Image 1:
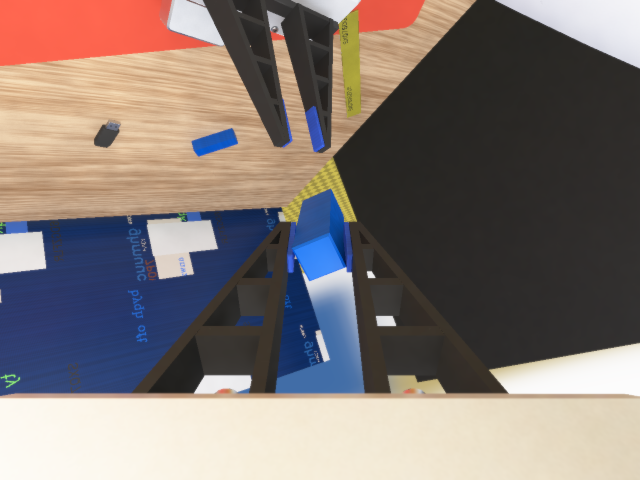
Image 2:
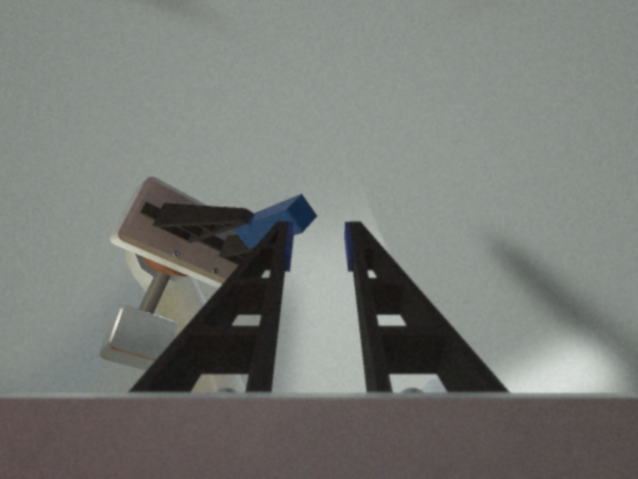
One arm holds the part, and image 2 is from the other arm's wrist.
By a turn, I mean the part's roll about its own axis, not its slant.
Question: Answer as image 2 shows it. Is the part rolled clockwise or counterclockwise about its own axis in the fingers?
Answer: clockwise
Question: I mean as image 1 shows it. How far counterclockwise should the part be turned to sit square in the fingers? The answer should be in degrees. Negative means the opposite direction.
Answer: -25
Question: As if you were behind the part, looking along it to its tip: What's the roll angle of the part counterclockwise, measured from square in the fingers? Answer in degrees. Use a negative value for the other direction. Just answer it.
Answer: 25
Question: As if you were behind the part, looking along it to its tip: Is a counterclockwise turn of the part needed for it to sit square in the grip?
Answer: no
